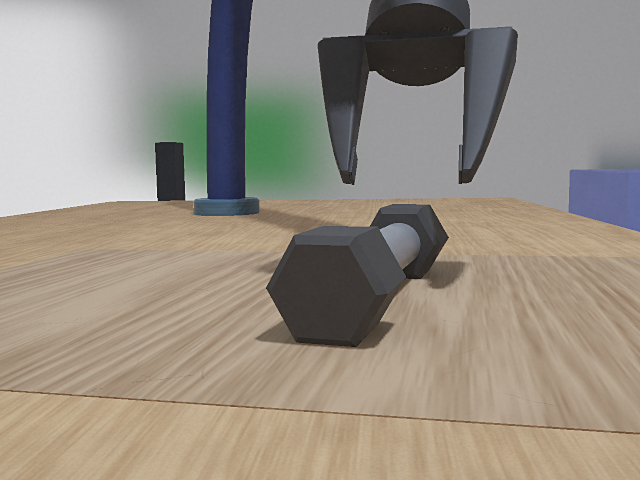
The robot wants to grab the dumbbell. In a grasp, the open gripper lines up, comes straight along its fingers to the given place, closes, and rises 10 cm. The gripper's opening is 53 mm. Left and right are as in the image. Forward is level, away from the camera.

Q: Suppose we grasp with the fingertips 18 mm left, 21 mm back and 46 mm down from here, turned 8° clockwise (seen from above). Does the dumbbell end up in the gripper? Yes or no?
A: Yes
